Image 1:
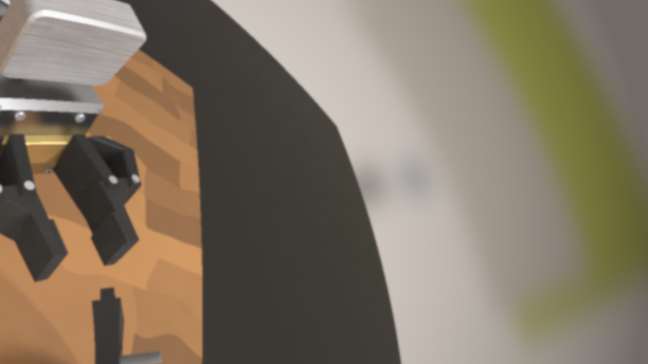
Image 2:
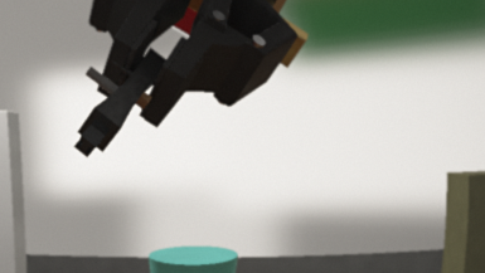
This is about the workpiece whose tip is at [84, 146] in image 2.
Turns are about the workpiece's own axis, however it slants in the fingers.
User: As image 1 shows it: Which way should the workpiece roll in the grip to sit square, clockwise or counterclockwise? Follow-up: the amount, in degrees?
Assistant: Clockwise, 8.1 deg
